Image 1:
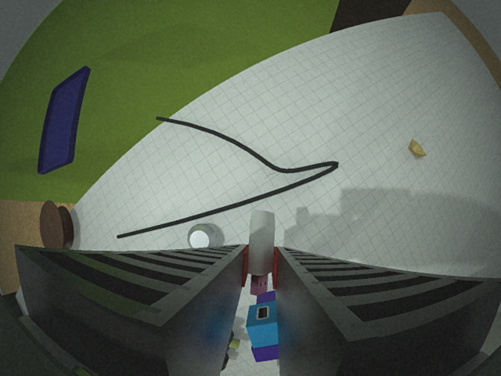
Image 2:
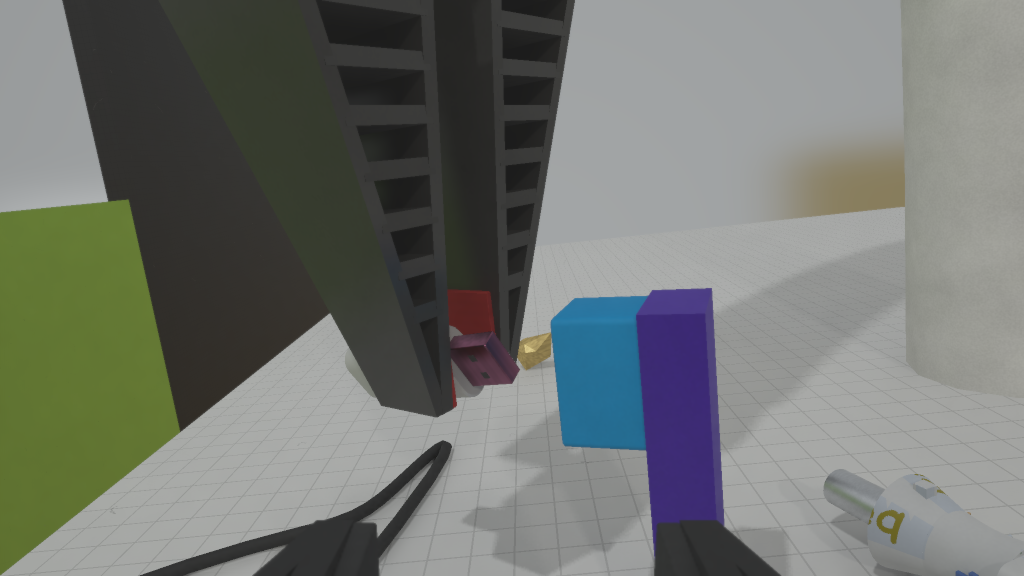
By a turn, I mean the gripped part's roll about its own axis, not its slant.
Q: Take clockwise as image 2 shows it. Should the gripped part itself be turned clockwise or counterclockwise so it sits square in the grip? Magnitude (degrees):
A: clockwise, 28 degrees
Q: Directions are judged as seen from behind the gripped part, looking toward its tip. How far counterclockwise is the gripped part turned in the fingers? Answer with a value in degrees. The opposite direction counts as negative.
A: -28
